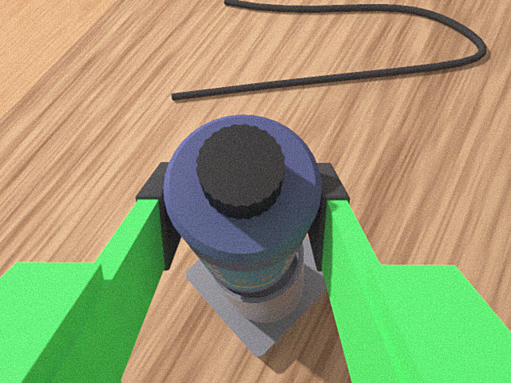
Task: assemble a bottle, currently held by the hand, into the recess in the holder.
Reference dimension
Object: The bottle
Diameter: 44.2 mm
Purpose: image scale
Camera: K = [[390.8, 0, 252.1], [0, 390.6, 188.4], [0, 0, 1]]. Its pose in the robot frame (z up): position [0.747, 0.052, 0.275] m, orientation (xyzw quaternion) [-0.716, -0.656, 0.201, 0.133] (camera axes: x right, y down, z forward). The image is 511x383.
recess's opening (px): (254, 252)
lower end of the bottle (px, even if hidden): (248, 247)
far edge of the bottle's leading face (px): (235, 210)
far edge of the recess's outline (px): (240, 215)
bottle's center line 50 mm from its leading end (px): (245, 220)
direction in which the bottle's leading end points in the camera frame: [0.01, 0.34, 0.94]
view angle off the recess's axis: 19°
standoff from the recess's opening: 12 mm
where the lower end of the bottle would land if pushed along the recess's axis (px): (251, 254)

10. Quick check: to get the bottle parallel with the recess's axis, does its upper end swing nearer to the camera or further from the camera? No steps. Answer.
further

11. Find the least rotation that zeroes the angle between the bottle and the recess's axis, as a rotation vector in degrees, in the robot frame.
[6, -8, 0]

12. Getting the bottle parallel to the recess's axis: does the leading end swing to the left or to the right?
right

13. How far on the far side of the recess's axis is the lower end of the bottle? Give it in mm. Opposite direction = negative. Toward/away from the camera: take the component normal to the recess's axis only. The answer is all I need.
0

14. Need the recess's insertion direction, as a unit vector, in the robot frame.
[0.00, 0.00, -1.00]

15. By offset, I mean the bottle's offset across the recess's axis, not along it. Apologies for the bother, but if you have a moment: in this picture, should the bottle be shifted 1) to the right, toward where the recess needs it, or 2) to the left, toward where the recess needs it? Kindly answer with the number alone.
1

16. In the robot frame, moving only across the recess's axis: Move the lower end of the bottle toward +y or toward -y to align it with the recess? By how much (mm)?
+y, 2 mm

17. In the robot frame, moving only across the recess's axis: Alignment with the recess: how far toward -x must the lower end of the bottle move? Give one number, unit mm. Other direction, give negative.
1
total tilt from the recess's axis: 9°
